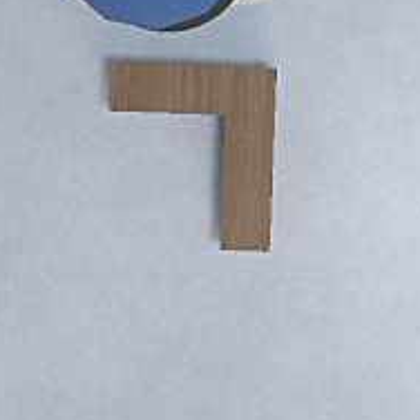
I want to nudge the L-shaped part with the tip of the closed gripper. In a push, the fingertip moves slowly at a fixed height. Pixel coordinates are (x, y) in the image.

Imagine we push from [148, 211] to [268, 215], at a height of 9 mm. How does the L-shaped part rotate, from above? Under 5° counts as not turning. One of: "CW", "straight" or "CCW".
CCW
